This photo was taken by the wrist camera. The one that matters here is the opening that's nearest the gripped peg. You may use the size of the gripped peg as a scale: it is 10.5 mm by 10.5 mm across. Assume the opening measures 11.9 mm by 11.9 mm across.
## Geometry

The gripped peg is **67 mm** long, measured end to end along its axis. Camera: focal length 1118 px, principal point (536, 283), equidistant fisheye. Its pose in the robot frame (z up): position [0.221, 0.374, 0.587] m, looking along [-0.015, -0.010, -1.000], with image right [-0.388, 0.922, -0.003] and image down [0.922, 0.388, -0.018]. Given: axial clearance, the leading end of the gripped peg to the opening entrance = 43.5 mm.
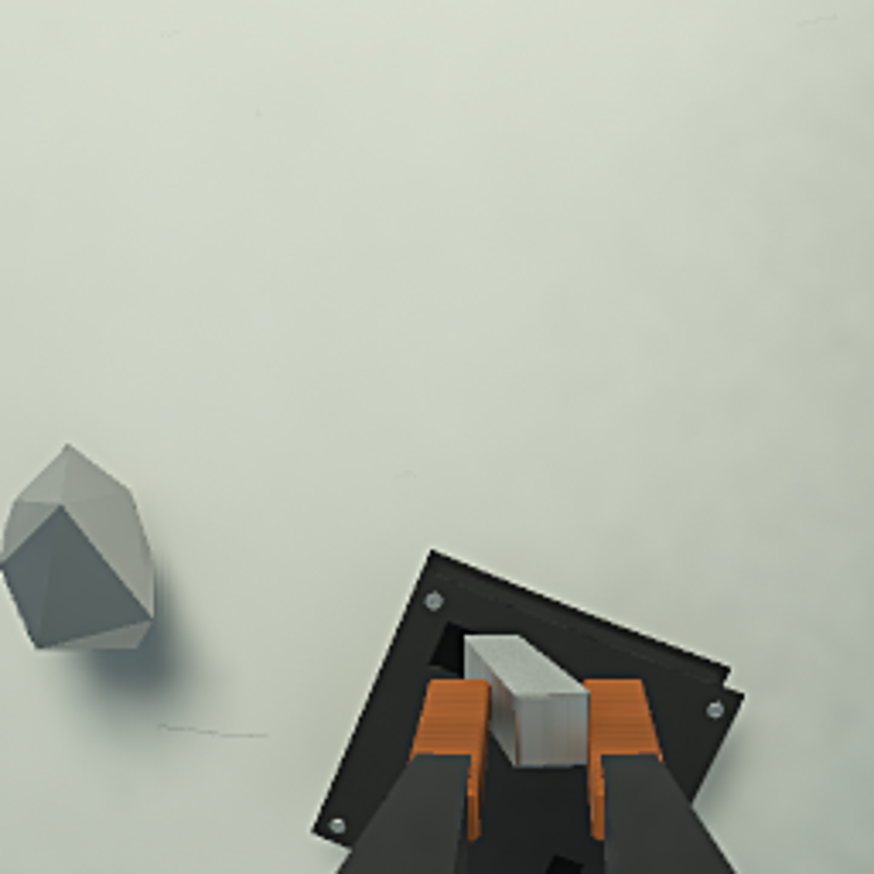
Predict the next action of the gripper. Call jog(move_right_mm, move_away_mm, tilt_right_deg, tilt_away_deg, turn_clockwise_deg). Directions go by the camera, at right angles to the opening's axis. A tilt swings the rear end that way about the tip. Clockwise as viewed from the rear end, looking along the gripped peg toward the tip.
jog(-6.3, 14.1, -8, 11, 23)

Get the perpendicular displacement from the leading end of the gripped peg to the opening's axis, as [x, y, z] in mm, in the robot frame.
[15.1, -3.1, 0.0]

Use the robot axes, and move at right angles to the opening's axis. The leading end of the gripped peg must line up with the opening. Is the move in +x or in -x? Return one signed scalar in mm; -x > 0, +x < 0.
-15

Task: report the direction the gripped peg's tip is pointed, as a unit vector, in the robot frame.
[0.22, -0.09, -0.97]
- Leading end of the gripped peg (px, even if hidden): (490, 661)
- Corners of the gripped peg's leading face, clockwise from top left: (466, 638), (513, 637), (514, 683), (467, 684)
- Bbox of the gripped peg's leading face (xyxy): [466, 637, 514, 684]
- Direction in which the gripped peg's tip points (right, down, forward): [-0.17, 0.18, 0.97]
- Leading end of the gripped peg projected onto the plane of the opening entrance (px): (498, 602)
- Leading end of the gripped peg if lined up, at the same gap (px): (446, 720)
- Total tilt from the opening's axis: 14°
